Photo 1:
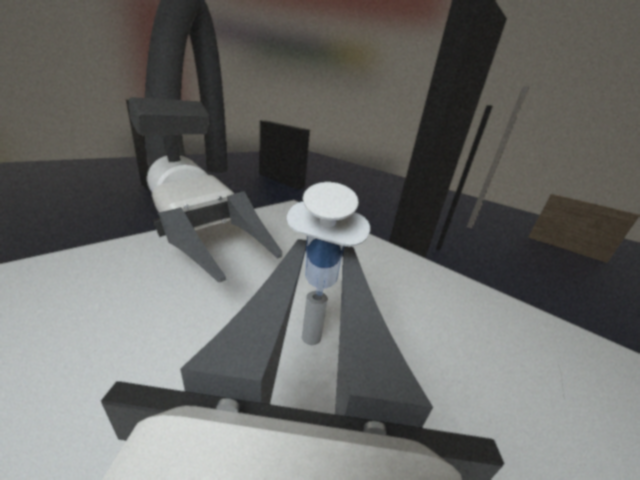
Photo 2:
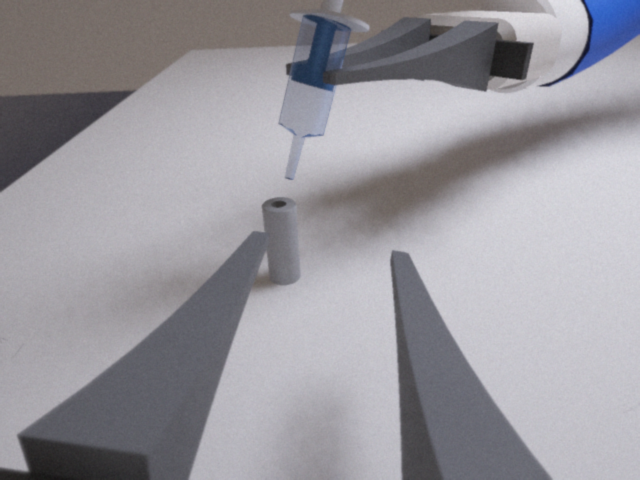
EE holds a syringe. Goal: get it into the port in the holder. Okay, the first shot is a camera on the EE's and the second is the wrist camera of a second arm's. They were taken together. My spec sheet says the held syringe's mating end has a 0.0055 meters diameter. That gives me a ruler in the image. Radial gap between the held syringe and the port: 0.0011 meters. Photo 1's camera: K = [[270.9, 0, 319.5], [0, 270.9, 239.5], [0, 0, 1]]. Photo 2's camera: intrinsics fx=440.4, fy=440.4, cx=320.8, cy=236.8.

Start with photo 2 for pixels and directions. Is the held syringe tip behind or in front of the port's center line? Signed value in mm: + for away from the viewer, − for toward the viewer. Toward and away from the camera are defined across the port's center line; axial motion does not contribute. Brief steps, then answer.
Photo 2: lower end at [289, 178], port at [278, 204]
Photo 1: lower end at [319, 293], port at [317, 297]
Let g be the gap along the axis, d the offset away from photo 2's camera, and s the offset to the right in photo 2
s ≈ 5.9 mm
In photo 2 it looks 11.7 mm out along the axis: 0.9 g + 0.44 d - 0.01 s = 11.7
In photo 1 it looks 1.2 mm across the axis (right is positive): 0.82 d - 0.58 s = 1.2
Solving: g = 10.3 mm, d = 5.6 mm
Answer: +5.6
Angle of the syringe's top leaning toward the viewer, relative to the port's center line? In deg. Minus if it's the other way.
-12
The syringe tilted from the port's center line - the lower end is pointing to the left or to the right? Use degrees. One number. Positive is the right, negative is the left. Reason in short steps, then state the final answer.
Lower end at [289, 178]
50 mm back along its center line: [315, 71]
If it were straight, that would be at [281, 68]
The difference has a component of 35.4 px to the right
At about 2.3 px/mm, that's 35.4 / 2.3 = 15.4 mm
Its top leans asin(15.4 / 50) = 18° that way, so its lower end points to the left
Answer: -18
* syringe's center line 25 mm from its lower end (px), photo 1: [321, 273]
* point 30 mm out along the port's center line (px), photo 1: [321, 263]
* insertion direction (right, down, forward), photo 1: [-0.12, 0.89, 0.45]
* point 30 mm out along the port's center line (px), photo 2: [273, 143]
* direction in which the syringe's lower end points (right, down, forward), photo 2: [-0.26, 0.92, 0.29]
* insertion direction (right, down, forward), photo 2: [0.03, 0.86, 0.51]
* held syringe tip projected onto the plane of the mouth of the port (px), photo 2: [290, 198]
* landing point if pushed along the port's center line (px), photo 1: [317, 304]
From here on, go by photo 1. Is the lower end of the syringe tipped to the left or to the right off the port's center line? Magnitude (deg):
1 deg right
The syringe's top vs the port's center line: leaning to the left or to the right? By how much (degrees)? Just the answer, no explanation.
1 deg left
